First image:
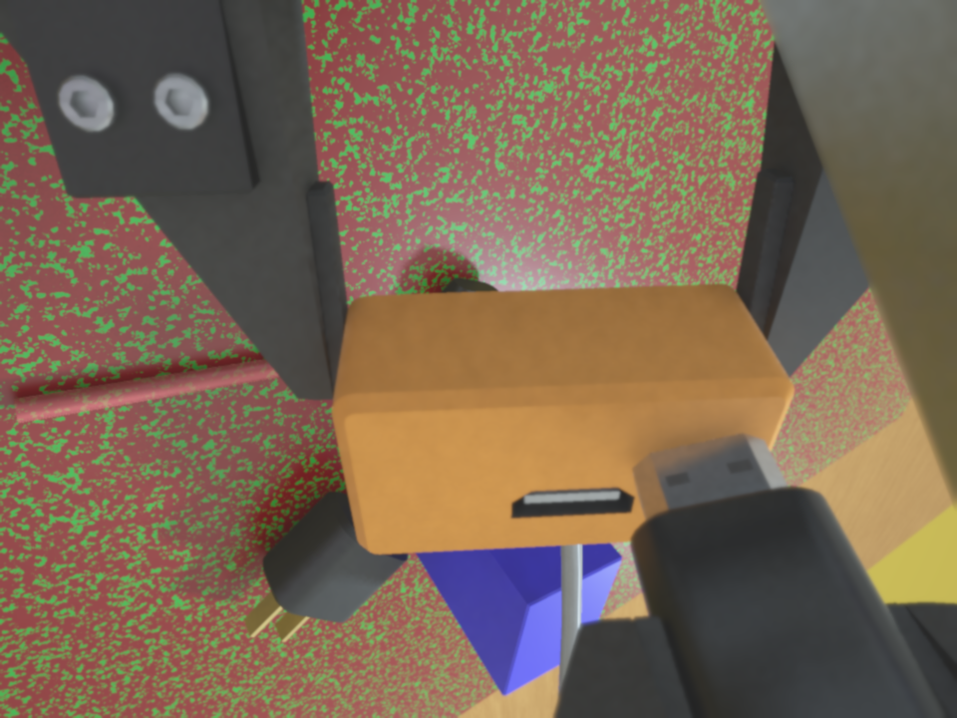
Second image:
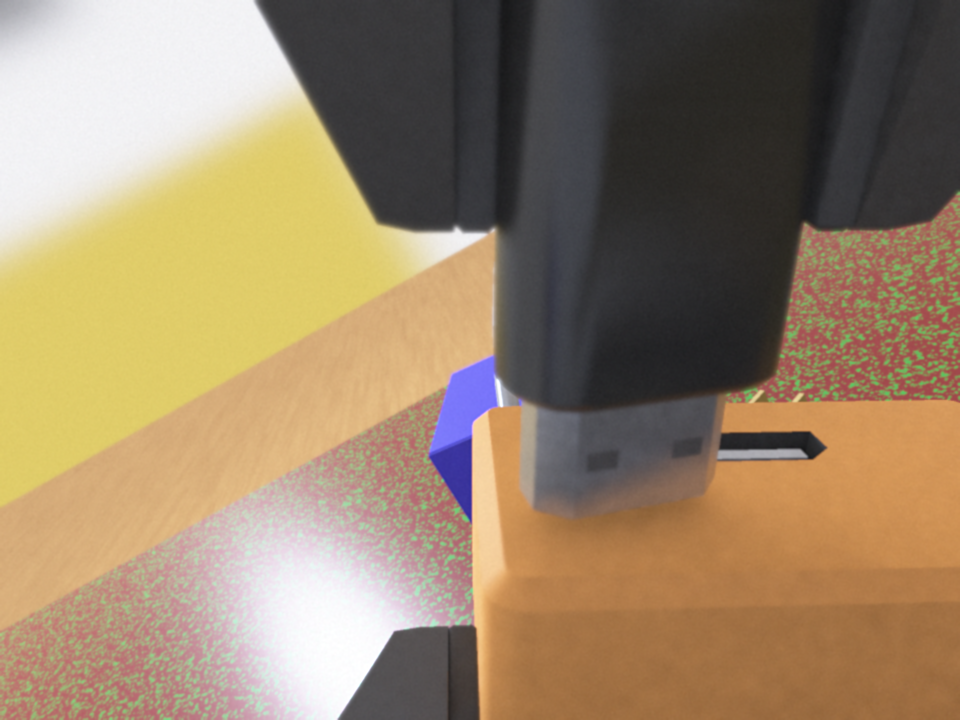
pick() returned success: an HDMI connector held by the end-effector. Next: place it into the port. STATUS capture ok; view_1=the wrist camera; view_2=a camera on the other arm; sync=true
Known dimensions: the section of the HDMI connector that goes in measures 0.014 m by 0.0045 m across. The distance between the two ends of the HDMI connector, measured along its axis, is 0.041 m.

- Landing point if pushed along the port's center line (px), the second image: (622, 512)
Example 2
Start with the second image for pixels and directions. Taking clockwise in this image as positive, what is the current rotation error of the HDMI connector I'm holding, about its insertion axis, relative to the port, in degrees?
-15°
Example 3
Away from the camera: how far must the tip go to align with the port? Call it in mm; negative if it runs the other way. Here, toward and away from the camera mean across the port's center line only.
13.1
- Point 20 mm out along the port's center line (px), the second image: (779, 206)
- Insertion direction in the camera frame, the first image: [-0.05, -0.64, 0.77]
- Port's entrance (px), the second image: (740, 446)
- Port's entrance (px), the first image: (573, 502)
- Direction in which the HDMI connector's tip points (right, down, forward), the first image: [-0.05, -0.64, 0.77]
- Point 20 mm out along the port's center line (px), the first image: (607, 673)
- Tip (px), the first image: (696, 455)
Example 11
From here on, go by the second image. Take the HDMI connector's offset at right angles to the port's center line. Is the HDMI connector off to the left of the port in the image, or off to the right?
It's off to the left.
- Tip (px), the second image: (623, 492)
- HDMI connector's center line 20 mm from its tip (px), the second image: (651, 203)
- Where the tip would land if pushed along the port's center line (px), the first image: (692, 444)
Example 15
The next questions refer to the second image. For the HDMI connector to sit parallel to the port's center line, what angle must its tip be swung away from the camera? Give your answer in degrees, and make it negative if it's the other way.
0
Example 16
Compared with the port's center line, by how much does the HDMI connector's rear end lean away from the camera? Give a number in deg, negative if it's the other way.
0
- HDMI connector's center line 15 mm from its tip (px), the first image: (747, 580)
